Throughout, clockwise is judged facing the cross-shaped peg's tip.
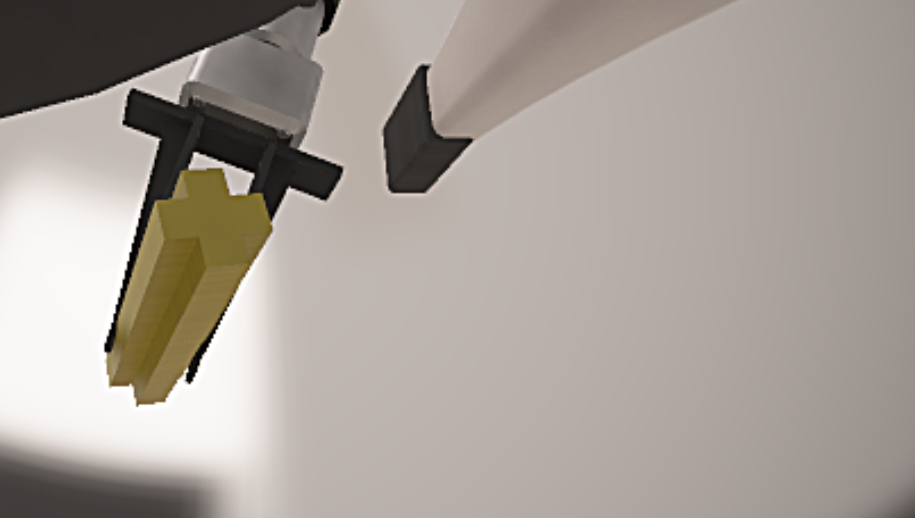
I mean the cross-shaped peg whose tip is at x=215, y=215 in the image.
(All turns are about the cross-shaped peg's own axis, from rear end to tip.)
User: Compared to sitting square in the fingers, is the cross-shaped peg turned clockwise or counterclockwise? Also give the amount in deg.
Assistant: 31° counterclockwise
